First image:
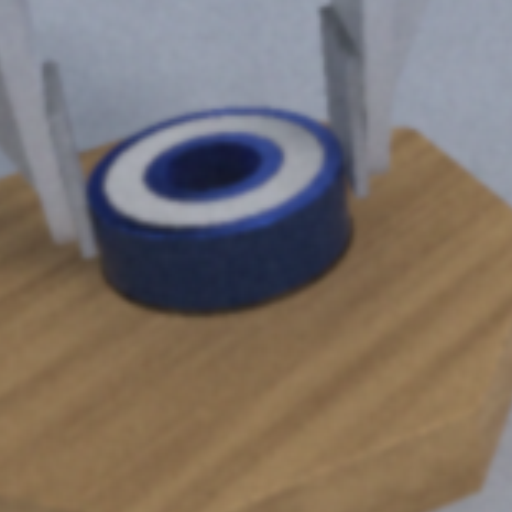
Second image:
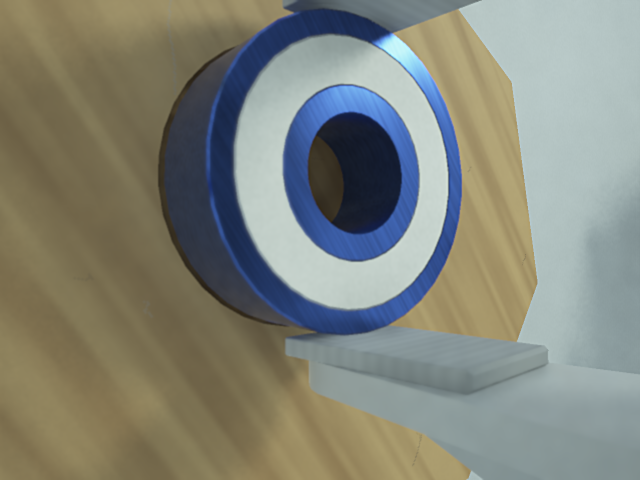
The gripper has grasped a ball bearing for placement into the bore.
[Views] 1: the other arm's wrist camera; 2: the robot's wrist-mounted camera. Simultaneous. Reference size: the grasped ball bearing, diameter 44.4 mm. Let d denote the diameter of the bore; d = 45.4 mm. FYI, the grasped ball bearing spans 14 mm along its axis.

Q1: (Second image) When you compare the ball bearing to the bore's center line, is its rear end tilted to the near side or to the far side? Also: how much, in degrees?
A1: 0 deg
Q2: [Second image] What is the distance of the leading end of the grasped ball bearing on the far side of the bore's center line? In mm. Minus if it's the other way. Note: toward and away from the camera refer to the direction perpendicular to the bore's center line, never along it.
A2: 0.0
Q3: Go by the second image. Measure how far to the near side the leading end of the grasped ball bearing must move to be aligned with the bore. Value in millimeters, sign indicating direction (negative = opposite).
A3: 0.0
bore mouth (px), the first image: [225, 239]
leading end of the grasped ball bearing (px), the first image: [224, 234]
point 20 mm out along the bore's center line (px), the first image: [208, 139]
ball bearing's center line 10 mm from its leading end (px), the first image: [216, 184]
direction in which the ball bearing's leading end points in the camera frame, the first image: [0.08, 0.81, 0.59]
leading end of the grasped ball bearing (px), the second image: [301, 183]
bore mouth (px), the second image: [297, 183]
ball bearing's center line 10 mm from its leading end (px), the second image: [340, 176]
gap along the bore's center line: 1.2 mm
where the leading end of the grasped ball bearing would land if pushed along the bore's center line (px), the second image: [297, 183]
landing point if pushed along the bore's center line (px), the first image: [225, 239]
